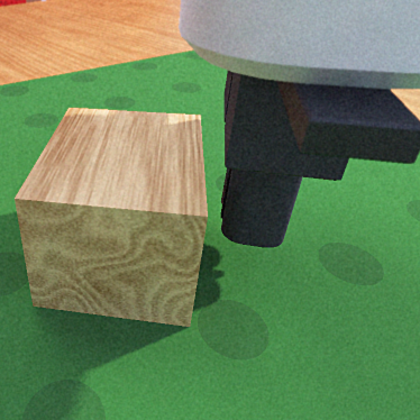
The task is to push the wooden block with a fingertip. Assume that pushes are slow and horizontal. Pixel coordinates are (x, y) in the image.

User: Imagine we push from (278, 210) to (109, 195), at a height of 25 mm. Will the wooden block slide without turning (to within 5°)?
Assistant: Yes.
